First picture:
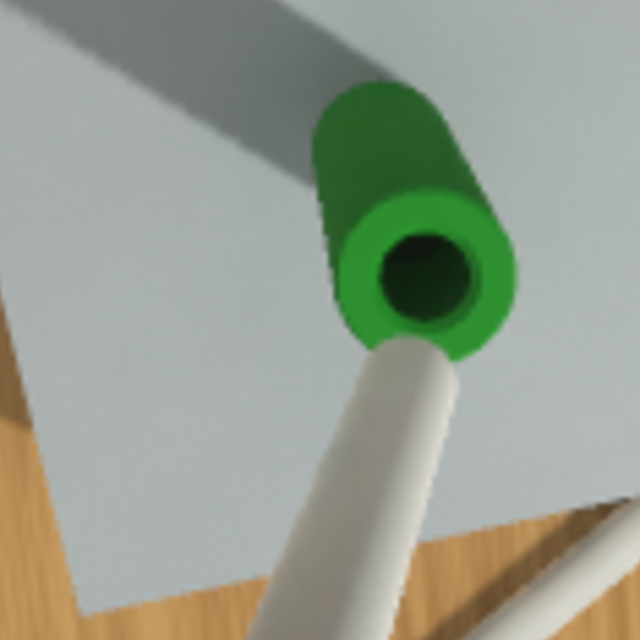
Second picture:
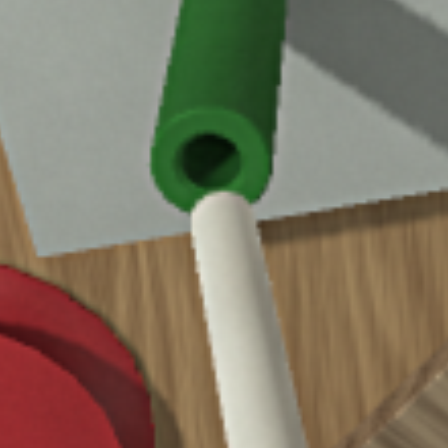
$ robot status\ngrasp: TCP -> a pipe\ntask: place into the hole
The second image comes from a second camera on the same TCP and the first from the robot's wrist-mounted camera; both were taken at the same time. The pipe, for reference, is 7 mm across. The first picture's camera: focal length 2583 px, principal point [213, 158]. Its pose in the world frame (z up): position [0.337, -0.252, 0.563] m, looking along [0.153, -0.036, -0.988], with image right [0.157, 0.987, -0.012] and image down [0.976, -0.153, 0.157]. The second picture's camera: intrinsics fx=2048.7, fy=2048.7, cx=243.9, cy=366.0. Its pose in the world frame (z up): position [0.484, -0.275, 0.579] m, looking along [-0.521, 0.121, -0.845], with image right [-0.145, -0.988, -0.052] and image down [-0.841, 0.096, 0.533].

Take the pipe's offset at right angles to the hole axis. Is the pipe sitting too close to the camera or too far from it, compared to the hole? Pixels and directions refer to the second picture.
Too close
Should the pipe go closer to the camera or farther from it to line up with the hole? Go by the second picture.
Farther
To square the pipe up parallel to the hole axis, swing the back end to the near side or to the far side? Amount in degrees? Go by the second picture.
far side, 2°
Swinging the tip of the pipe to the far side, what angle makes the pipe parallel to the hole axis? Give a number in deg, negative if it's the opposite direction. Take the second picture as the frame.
-2
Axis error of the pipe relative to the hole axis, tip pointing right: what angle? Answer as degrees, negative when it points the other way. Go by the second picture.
-9
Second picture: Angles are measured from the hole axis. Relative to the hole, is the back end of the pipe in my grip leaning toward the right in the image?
Yes
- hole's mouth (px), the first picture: [425, 279]
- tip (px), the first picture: [407, 384]
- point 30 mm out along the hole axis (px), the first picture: [456, 370]
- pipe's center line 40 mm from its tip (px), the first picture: [342, 569]
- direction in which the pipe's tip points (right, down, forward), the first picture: [0.16, -0.17, 0.97]
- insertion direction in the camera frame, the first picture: [0.01, -0.16, 0.99]
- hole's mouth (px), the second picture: [210, 165]
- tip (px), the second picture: [222, 220]
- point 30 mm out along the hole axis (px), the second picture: [191, 294]
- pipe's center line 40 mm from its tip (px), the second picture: [262, 422]
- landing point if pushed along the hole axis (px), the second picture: [233, 139]
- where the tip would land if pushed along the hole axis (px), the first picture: [391, 322]
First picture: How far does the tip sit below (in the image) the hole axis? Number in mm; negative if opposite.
+3.4
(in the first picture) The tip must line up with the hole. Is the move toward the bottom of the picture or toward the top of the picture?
up
